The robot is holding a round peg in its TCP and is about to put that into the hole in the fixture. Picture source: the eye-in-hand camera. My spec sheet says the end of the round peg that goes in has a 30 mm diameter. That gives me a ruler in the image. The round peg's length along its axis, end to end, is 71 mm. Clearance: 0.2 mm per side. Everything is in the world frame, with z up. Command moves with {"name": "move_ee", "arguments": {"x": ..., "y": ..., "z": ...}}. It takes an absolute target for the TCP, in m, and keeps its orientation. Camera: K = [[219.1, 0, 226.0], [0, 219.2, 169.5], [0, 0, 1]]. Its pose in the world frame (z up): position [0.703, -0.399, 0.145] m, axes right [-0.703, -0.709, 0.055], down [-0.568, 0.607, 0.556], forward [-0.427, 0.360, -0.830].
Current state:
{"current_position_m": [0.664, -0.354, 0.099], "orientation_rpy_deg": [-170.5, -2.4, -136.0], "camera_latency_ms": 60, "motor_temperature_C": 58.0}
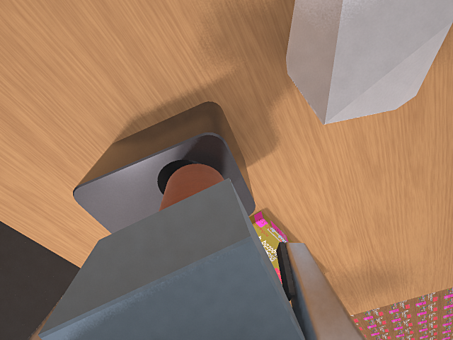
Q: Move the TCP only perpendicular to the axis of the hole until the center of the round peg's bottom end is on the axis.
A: {"name": "move_ee", "arguments": {"x": 0.667, "y": -0.348, "z": 0.099}}
